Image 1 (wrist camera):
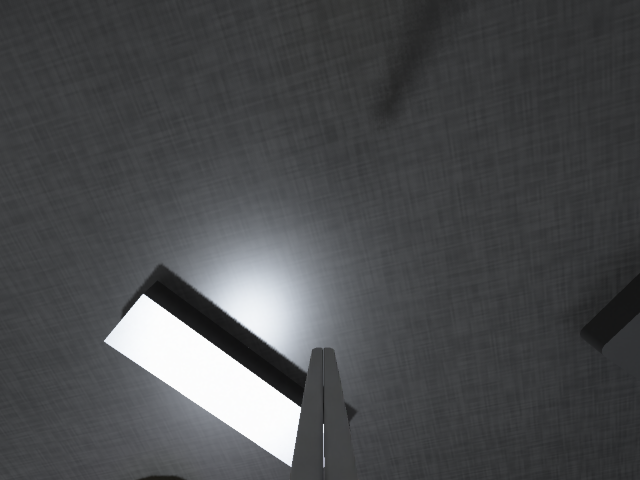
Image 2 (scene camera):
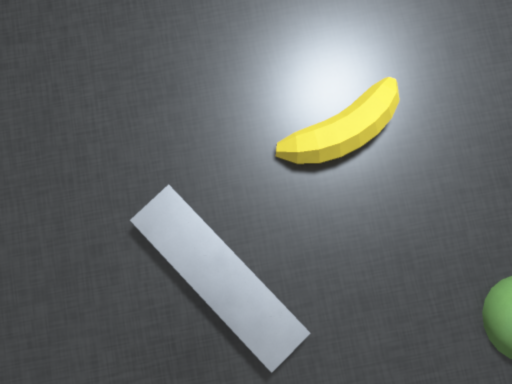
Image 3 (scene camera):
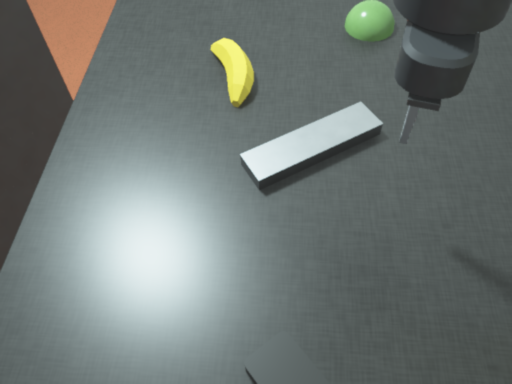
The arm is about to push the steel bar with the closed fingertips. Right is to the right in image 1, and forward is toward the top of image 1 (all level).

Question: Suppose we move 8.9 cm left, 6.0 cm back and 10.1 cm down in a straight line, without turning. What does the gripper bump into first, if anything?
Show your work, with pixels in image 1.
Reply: Path of the gripper's tip: (323, 354) to (187, 336)
Height above the table: 10.3 cm to 0.2 cm
After 12.4 cm, a finger hits the steel bar at (199, 335).
Answer: The steel bar
